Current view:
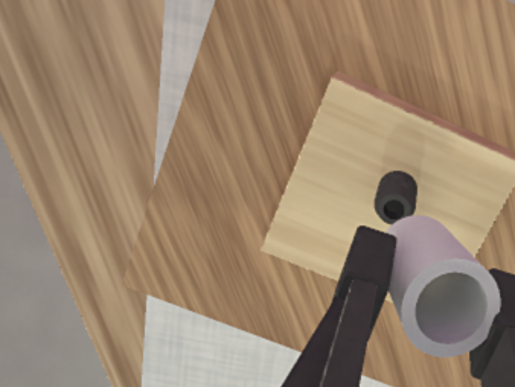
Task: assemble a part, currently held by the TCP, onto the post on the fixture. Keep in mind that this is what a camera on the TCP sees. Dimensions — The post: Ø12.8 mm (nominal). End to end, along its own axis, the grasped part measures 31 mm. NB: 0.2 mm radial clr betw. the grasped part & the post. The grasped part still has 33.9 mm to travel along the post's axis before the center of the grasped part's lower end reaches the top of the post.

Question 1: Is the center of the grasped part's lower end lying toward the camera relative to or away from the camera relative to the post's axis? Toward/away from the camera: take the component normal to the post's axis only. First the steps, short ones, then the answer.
Leading end at [415, 253], post at [394, 209]
Gap along the axis ≈ 33.9 mm
Pushed straight on, it lands at [420, 194]
Its miss has a component of 18.1 px toward the camera
Scale that way ≈ 3.12 px/mm
Offset = 18.1 / 3.12 = 5.8 mm
=> Toward
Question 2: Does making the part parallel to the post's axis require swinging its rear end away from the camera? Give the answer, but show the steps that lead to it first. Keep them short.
Leading end at [415, 253]
30 mm back along its center line: [450, 306]
If it were straight, that would be at [409, 337]
The difference has a component of 30.9 px toward the camera
At about 4.77 px/mm, that's 30.9 / 4.77 = 6.5 mm
Its rear end leans asin(6.5 / 30) = 13° that way, so its leading end points away from the camera
=> Yes
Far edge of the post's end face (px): [392, 224]
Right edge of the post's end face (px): [410, 211]
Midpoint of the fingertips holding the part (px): [433, 278]
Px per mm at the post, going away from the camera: 3.1
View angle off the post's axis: 25°
